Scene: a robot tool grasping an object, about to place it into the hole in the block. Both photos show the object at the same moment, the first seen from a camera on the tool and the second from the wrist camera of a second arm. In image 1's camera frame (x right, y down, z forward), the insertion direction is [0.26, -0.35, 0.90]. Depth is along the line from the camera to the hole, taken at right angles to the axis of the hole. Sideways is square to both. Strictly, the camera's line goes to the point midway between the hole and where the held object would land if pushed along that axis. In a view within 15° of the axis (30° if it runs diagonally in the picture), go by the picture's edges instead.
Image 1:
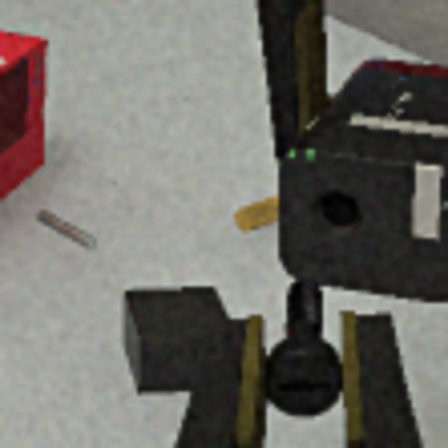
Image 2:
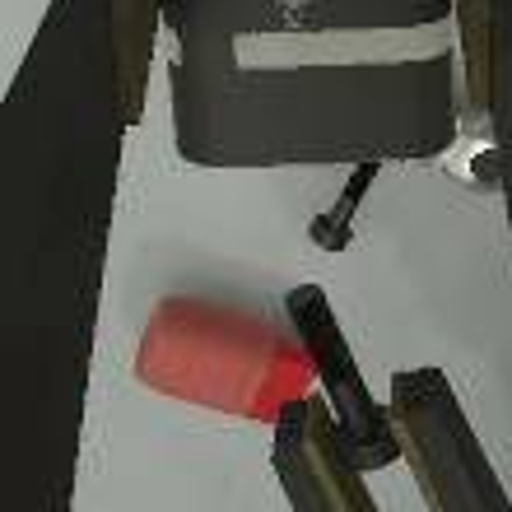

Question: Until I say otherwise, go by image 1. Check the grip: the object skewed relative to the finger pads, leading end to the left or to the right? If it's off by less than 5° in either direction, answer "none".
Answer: none
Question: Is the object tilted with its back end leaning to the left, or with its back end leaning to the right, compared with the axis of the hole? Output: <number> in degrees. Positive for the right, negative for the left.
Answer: 13
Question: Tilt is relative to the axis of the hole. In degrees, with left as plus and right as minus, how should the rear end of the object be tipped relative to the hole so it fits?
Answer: +13°
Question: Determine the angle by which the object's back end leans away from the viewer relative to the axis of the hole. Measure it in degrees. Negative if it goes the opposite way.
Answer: -13
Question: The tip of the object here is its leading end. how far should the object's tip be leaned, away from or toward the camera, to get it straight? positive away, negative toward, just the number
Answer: -13°
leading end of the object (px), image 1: [304, 293]
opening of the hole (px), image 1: [337, 213]
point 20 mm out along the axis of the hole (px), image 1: [297, 274]
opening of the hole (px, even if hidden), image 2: [267, 124]
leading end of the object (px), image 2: [302, 293]
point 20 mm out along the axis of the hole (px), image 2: [279, 268]
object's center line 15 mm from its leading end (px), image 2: [345, 388]
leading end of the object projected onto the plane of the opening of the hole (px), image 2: [289, 122]
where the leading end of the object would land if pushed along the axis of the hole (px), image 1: [352, 217]
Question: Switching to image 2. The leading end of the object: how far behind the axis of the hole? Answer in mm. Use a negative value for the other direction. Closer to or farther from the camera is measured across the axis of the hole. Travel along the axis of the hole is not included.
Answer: 0.2
